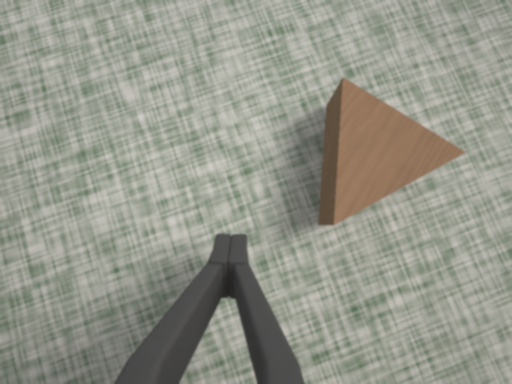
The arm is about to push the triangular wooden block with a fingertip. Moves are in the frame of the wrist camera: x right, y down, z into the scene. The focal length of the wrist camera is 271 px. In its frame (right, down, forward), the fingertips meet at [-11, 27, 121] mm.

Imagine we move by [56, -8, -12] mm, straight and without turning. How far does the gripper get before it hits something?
All the way

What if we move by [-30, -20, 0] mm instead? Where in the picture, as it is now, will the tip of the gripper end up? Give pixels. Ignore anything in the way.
[165, 207]
